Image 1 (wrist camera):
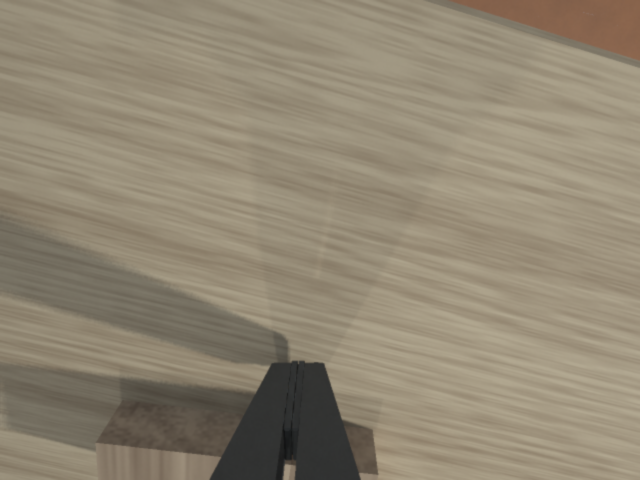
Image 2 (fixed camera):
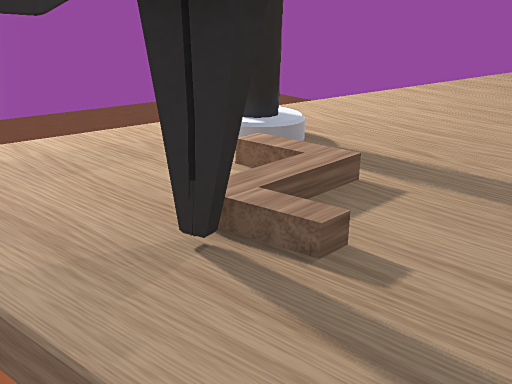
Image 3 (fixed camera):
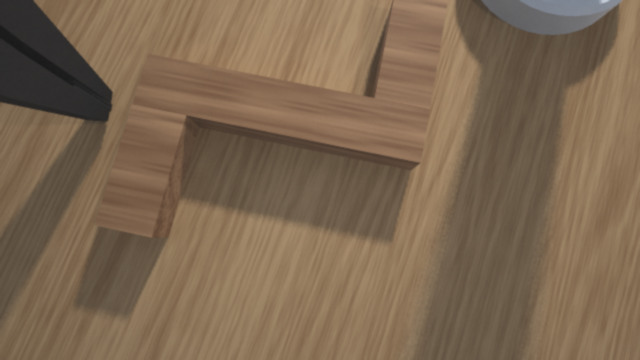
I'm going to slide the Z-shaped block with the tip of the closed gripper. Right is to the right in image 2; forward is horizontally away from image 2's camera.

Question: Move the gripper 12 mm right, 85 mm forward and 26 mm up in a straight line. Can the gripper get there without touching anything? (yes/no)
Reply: no
